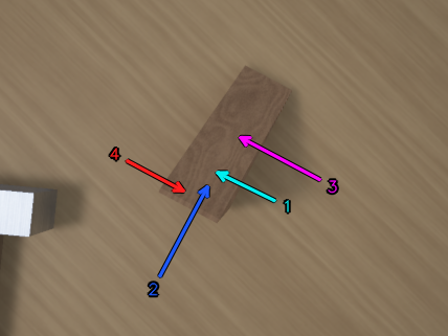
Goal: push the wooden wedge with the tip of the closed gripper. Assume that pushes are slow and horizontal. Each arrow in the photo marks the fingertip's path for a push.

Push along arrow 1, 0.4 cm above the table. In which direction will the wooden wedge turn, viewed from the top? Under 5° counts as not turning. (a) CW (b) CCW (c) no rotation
a
